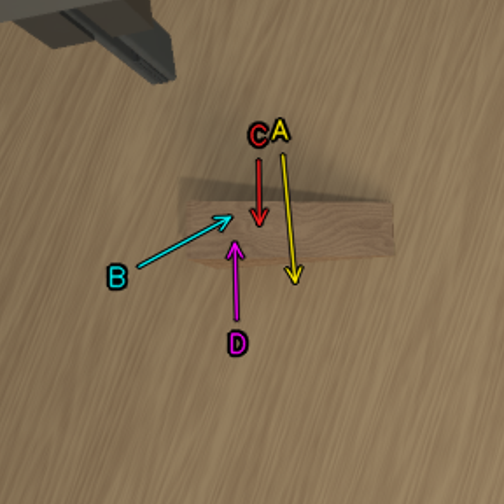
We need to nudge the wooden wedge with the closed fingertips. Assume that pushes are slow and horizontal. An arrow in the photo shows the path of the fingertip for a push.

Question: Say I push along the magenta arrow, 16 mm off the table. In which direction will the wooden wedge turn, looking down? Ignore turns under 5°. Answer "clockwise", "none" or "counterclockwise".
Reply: clockwise
